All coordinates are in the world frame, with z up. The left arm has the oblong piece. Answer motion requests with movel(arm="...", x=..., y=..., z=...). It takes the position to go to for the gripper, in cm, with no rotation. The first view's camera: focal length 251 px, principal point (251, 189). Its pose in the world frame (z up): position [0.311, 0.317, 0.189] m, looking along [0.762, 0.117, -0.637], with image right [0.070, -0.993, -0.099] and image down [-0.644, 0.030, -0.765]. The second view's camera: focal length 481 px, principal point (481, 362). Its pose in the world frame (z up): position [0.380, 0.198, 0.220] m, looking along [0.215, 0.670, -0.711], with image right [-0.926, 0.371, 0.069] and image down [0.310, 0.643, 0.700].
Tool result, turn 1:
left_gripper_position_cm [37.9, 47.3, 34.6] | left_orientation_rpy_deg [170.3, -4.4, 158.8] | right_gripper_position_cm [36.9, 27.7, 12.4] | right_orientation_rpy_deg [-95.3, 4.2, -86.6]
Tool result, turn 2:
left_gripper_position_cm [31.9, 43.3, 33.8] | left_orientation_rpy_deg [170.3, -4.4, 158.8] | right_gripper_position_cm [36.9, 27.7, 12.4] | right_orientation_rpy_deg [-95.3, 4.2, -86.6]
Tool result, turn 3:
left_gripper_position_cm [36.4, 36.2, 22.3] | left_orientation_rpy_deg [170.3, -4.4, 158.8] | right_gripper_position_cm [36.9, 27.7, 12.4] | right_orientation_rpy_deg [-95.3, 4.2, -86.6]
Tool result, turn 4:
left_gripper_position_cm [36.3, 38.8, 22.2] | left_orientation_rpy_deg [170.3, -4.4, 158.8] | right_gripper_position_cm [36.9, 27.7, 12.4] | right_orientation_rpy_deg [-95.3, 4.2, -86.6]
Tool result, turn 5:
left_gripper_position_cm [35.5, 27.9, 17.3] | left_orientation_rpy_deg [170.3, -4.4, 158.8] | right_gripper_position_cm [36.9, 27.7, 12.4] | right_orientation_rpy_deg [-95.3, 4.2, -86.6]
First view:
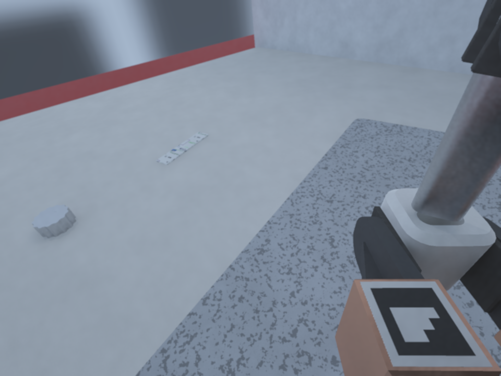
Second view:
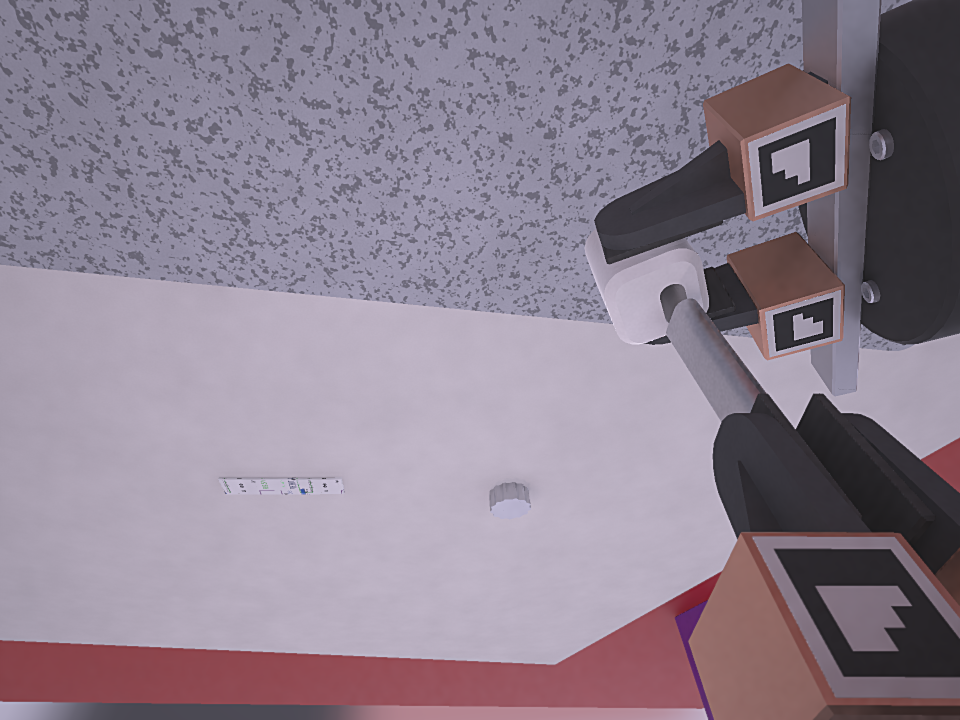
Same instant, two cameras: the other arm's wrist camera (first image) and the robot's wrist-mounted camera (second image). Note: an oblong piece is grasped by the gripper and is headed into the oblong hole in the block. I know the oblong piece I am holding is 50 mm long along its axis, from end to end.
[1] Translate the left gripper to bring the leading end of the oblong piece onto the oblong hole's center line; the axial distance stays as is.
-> movel(arm="left", x=35.5, y=27.7, z=17.3)
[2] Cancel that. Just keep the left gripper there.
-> movel(arm="left", x=35.5, y=27.9, z=17.3)
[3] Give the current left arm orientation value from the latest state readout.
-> [170.3, -4.4, 158.8]
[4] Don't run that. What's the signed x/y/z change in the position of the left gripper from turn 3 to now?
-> [-0.9, -8.3, -5.0]
